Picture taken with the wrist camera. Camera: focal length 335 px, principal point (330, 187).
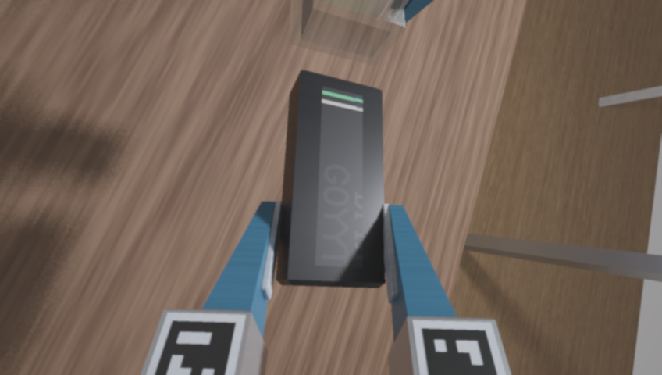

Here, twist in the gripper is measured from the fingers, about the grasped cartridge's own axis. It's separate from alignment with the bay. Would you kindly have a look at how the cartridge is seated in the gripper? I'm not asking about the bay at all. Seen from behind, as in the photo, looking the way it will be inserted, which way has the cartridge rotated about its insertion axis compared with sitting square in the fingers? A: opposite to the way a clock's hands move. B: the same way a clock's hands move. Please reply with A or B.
B
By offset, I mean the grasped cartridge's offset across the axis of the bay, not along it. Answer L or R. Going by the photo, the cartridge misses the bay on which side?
L
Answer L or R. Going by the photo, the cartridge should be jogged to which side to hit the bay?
R
